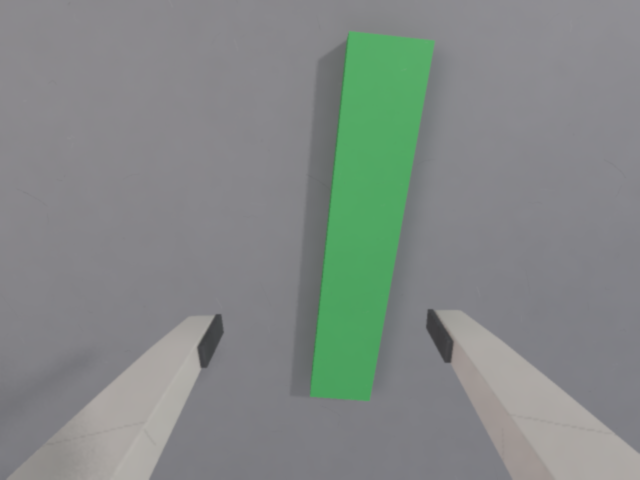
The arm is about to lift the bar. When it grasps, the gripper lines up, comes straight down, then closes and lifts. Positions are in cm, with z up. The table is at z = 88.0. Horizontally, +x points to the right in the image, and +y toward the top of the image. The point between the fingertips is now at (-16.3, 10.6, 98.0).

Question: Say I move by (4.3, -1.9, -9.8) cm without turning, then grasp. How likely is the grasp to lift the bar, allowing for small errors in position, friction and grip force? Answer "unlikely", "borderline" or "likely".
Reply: unlikely

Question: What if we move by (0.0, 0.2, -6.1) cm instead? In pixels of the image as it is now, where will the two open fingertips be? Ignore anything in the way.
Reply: (258, 247) and (386, 244)

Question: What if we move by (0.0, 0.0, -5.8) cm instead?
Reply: (258, 254) and (387, 250)

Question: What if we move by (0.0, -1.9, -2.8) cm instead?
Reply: (246, 325) and (398, 321)

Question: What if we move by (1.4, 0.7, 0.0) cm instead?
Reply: (268, 302) and (476, 297)

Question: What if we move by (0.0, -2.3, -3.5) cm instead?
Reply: (251, 323) and (395, 319)

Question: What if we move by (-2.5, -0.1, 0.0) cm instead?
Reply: (140, 325) and (343, 321)

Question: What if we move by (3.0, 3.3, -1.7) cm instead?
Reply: (322, 203) and (514, 198)
